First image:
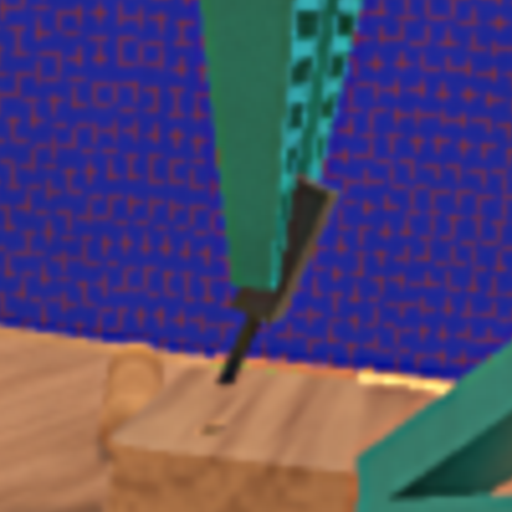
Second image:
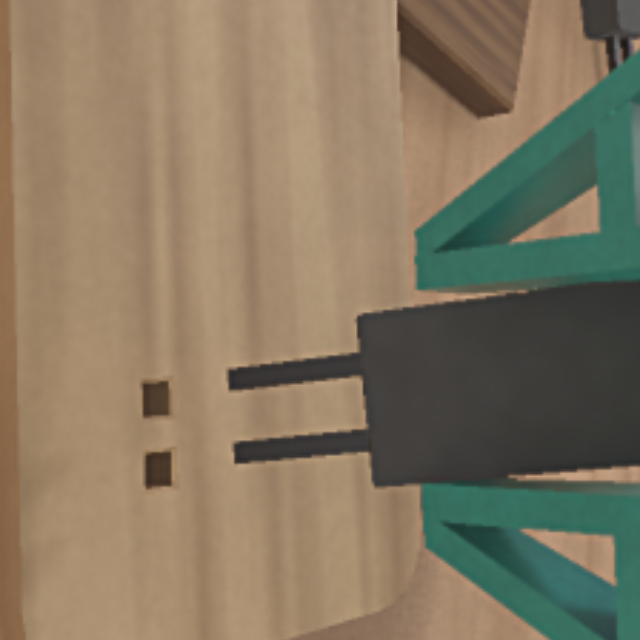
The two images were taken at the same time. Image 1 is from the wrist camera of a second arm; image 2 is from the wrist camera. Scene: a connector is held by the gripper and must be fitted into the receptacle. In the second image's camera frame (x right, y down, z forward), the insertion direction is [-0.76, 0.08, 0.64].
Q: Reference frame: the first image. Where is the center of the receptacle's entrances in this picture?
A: (210, 428)
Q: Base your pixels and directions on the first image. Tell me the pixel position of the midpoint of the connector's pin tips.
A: (225, 382)
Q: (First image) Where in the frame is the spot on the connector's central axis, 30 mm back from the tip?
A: (313, 187)
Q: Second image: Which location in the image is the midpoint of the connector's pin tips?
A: (235, 416)
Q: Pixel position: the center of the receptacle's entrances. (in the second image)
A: (160, 434)
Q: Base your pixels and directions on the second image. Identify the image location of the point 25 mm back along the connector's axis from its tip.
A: (594, 376)
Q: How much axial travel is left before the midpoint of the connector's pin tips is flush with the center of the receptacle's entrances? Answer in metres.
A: 0.006 m
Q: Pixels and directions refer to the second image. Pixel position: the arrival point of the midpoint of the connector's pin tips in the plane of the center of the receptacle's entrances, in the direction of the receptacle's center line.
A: (174, 416)
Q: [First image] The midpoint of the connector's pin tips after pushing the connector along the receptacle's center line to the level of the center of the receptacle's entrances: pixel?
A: (221, 427)
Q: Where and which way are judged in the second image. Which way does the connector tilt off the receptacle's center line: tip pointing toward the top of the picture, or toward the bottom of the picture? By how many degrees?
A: down, 6 degrees
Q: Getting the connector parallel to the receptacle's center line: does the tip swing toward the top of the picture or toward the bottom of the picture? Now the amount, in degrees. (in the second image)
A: up, 6 degrees
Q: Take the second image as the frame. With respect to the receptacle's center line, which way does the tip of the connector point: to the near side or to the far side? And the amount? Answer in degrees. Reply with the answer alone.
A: near side, 19 degrees
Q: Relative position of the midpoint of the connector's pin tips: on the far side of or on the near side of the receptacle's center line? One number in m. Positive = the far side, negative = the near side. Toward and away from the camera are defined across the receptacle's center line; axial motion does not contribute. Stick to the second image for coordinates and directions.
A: 0.001
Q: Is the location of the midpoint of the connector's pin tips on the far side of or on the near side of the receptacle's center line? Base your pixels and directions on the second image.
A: far side
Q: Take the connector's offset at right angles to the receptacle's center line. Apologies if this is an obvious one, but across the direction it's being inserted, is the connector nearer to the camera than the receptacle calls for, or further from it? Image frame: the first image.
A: further
